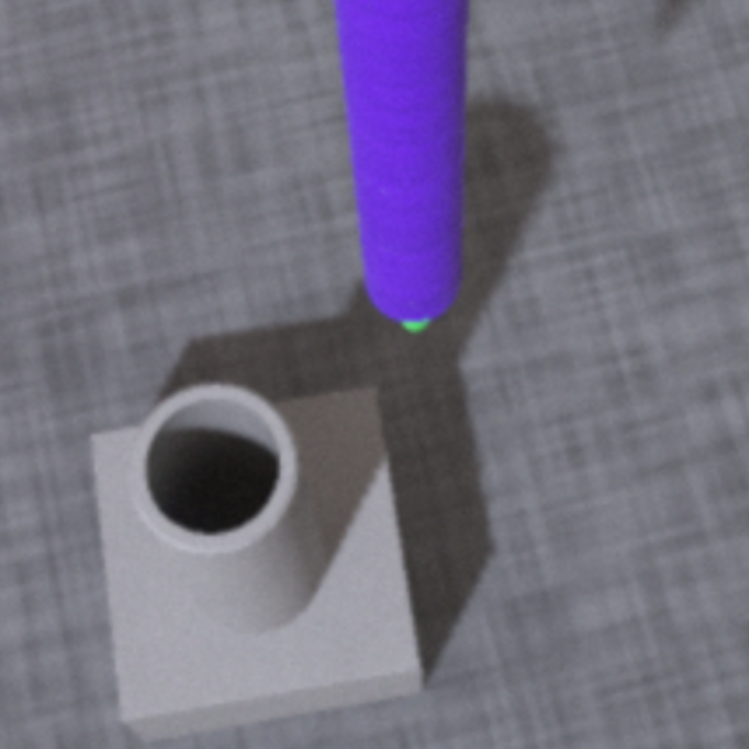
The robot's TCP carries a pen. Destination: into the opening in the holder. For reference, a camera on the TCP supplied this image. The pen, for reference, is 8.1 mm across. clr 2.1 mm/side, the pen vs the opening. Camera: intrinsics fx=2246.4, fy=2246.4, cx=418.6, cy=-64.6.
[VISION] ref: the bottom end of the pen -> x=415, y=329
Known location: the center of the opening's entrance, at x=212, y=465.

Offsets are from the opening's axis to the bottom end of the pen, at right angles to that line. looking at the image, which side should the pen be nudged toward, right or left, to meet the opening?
left
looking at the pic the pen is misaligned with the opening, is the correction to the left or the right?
to the left
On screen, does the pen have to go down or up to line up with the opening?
Down
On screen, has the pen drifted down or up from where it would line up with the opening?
Up
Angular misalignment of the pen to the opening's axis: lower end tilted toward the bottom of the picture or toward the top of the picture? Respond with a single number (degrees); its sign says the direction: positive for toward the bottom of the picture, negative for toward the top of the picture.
0.0
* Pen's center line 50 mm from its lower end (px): x=407, y=140
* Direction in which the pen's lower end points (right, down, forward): [0.01, 0.42, 0.91]
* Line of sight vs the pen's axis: 15.2 deg
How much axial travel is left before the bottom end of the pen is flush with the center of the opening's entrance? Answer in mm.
Unclear when looking along the axis: probably 0 to 13 mm. A side view would help.
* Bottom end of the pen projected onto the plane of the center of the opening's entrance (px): x=416, y=345
